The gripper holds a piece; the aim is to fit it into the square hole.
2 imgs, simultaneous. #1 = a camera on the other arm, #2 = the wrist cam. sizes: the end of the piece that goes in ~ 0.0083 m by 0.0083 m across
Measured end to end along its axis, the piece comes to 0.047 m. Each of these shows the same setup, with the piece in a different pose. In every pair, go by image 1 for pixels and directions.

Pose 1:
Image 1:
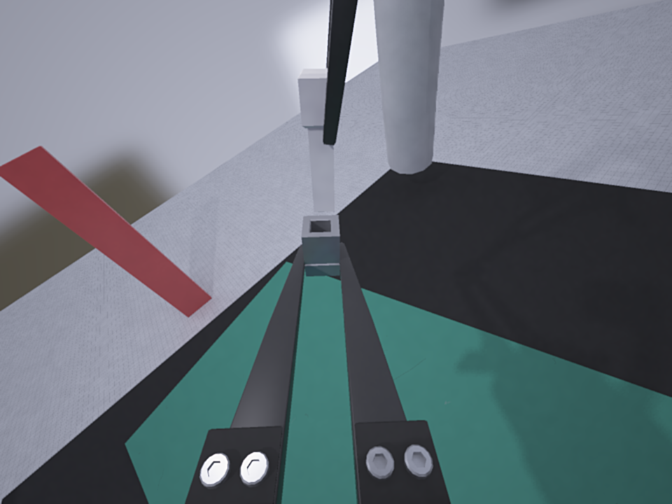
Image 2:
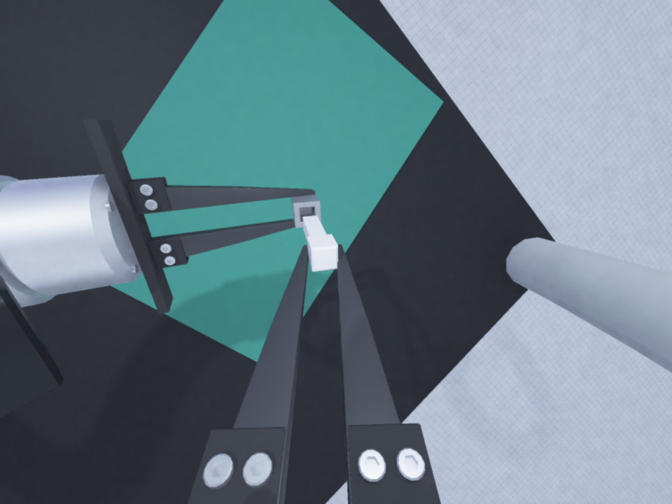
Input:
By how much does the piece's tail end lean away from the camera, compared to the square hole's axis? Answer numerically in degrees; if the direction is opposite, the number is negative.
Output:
0

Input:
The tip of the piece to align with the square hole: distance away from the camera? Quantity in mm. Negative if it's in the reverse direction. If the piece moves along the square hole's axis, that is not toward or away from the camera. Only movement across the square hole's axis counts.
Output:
0

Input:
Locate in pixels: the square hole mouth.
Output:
(320, 225)

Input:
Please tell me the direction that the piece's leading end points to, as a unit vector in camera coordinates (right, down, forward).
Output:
[0.01, 0.76, 0.66]

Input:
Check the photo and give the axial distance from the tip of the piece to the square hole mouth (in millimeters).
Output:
9 mm

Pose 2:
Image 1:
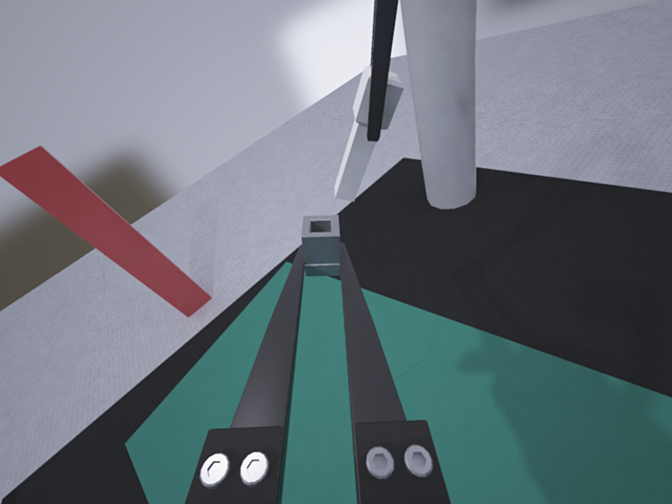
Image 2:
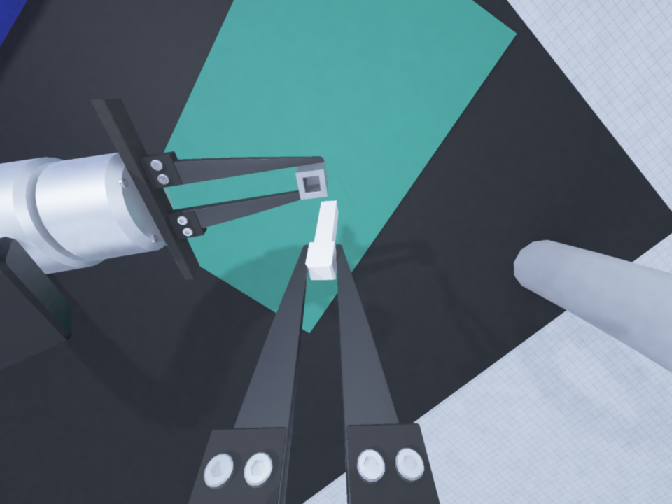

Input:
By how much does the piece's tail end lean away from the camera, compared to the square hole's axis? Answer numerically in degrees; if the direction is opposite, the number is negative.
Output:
-7

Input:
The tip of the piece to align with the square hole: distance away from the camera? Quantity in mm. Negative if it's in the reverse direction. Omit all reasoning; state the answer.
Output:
-9

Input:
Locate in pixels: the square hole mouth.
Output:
(320, 225)

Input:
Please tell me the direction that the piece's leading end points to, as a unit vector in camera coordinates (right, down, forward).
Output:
[-0.25, 0.66, 0.71]

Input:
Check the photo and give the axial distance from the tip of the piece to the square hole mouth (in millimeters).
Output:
10 mm

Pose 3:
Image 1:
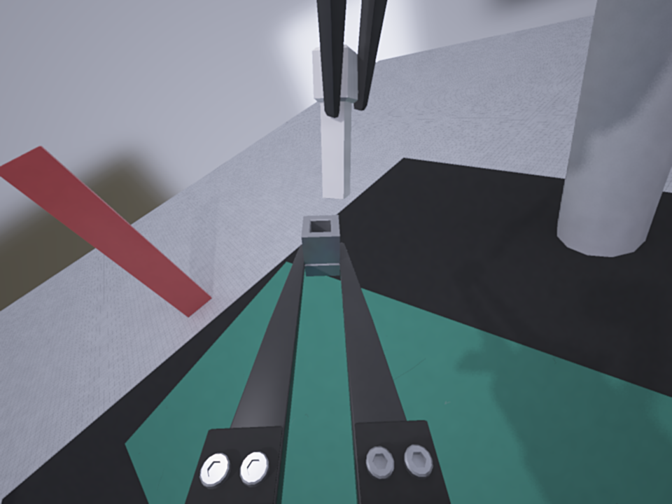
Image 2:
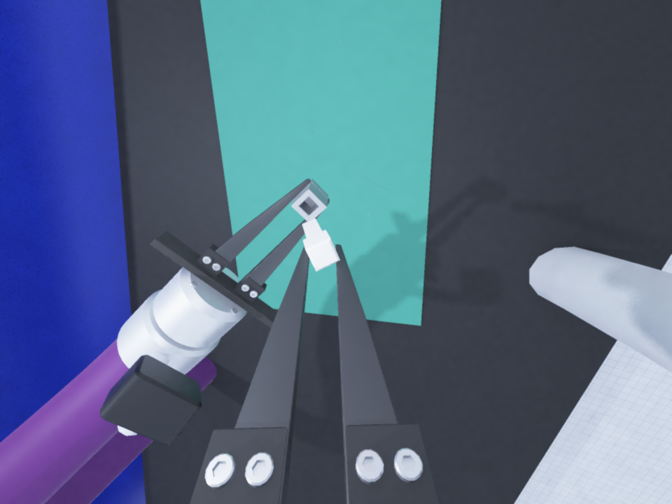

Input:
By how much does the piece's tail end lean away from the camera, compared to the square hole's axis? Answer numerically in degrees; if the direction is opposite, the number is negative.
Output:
16

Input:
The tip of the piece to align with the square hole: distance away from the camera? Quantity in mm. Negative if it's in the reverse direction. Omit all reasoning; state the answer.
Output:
3

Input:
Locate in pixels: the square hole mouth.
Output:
(320, 225)

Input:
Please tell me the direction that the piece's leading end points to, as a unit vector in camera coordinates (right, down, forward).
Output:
[0.01, 0.91, 0.42]

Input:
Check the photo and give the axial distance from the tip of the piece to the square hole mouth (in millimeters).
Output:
15 mm

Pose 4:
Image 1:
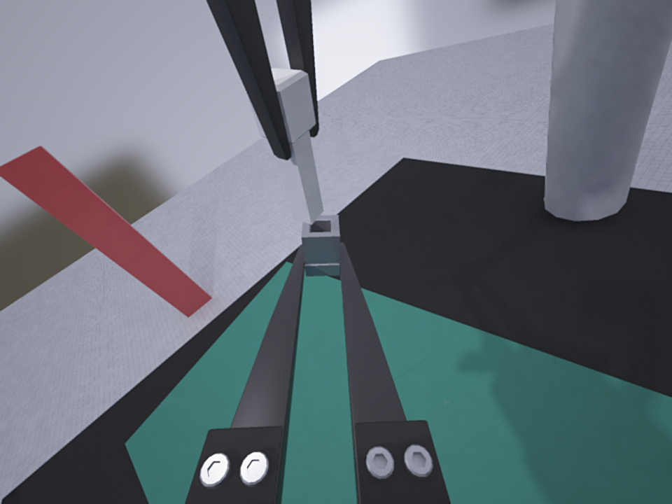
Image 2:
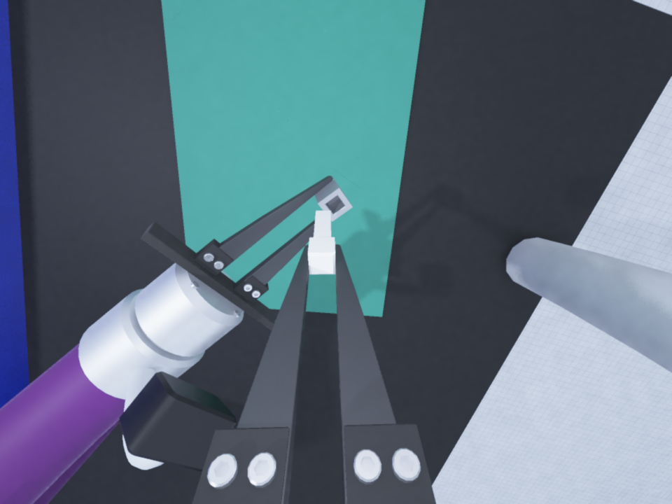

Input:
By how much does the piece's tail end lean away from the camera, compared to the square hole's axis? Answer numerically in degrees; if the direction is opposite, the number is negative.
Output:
-8

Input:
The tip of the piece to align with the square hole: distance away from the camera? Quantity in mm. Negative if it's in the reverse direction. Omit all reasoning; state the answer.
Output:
8

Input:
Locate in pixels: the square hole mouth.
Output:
(320, 225)

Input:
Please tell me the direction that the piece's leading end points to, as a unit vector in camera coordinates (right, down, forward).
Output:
[0.10, 0.64, 0.76]

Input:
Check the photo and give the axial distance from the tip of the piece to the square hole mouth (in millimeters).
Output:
11 mm
